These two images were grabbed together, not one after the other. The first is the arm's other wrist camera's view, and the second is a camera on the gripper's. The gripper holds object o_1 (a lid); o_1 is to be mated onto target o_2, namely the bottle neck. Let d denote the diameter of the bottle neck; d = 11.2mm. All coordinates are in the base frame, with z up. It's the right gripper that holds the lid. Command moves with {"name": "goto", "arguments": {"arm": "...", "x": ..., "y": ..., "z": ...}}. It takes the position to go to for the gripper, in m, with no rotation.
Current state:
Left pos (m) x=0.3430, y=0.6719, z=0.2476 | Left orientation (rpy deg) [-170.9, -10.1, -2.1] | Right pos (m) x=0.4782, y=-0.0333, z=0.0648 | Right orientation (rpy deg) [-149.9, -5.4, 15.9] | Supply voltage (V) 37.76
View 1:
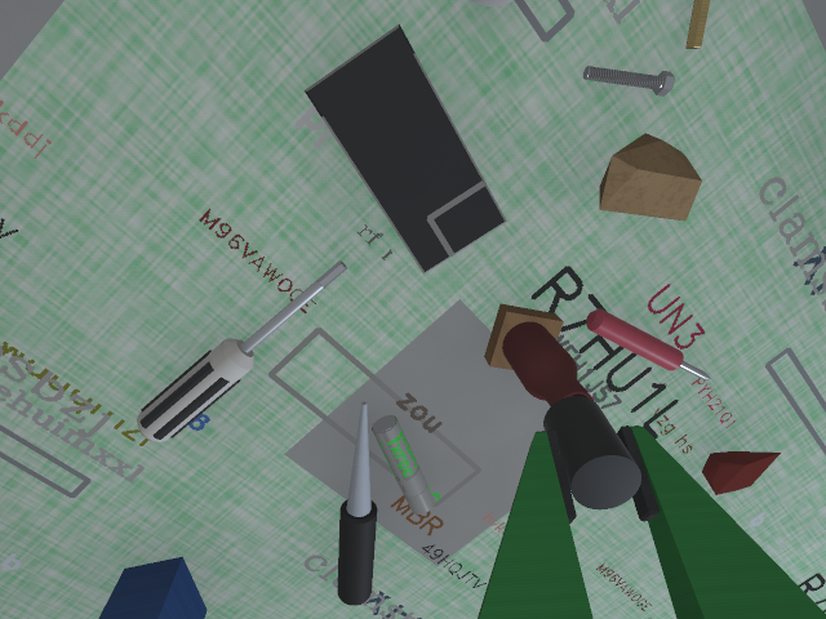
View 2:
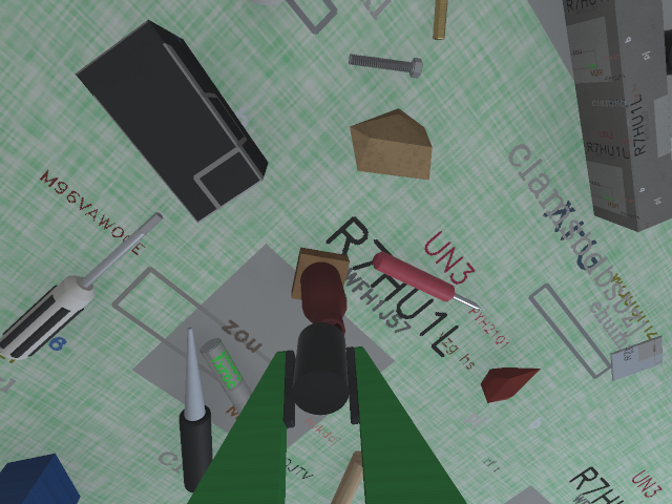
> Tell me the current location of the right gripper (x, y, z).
x=0.4782, y=-0.0333, z=0.0648

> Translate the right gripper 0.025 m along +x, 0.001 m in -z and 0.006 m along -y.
{"name": "goto", "arguments": {"arm": "right", "x": 0.5032, "y": -0.0393, "z": 0.0638}}

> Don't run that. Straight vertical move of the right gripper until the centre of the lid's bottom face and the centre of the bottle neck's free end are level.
{"name": "goto", "arguments": {"arm": "right", "x": 0.4782, "y": -0.0333, "z": 0.0596}}
